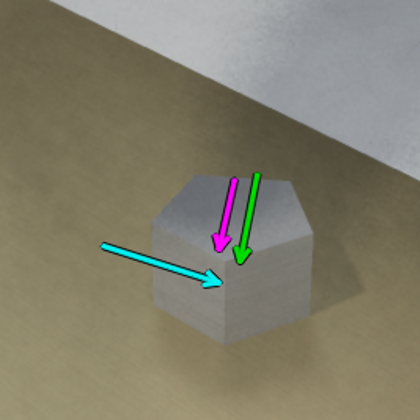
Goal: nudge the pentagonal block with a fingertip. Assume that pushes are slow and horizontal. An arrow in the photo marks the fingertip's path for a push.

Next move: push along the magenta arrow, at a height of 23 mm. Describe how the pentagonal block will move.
It slides, and turns counterclockwise by about 25° (seen from above).
